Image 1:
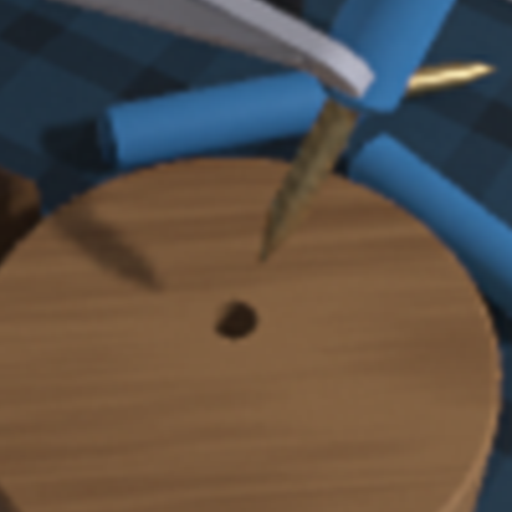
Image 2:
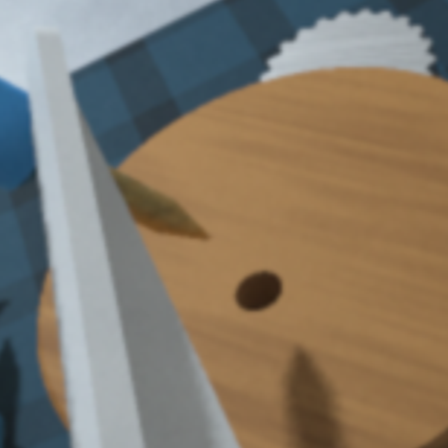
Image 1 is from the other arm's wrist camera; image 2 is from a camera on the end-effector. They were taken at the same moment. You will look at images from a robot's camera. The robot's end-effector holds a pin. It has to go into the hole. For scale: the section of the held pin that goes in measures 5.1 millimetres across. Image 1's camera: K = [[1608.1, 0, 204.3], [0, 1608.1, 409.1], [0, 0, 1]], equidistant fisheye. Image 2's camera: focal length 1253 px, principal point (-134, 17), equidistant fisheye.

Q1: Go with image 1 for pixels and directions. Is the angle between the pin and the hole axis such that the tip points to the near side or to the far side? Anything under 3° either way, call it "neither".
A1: Near side
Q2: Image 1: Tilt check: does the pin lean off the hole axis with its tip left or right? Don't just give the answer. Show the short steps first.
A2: Tip at (260, 262)
30 mm back along its center line: (356, 82)
If it were straight, that would be at (264, 115)
The difference has a component of 94.1 px right
At about 7.74 px/mm, that's 94.1 / 7.74 = 12.2 mm
Its tail end leans asin(12.2 / 30) = 24° that way, so its tip points left
=> Left
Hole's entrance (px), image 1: (234, 319)
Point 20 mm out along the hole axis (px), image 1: (235, 233)
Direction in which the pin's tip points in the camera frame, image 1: [-0.41, 0.75, 0.51]
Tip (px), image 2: (208, 237)
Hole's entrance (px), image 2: (258, 291)
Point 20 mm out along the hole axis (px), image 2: (217, 199)
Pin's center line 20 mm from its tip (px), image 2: (88, 177)
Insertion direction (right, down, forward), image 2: [0.47, 0.73, 0.49]
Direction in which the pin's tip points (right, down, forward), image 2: [0.87, 0.45, 0.20]
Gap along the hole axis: 11.9 mm
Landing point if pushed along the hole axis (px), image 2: (233, 290)
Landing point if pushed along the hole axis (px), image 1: (259, 312)
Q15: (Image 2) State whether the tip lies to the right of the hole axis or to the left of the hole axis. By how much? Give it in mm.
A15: Left, 3.2 mm
